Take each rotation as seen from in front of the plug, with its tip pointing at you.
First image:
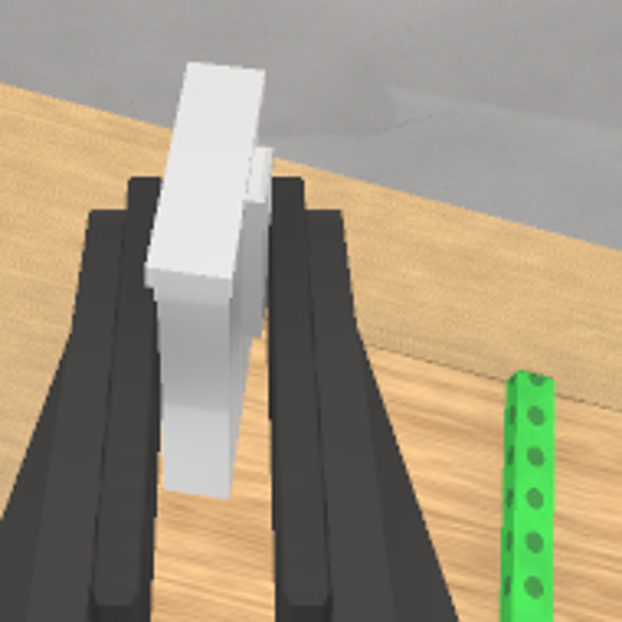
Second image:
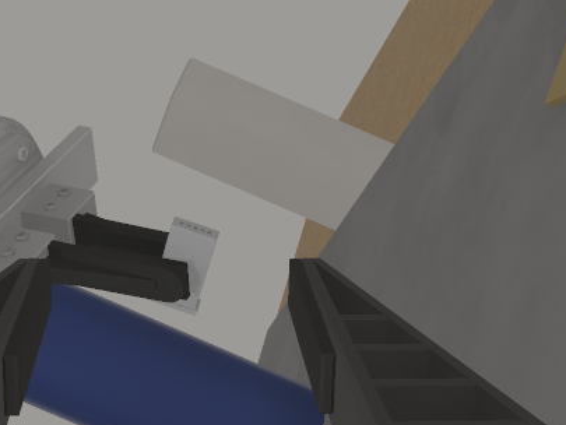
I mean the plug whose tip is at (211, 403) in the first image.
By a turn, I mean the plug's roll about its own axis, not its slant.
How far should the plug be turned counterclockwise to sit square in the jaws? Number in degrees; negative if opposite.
-8
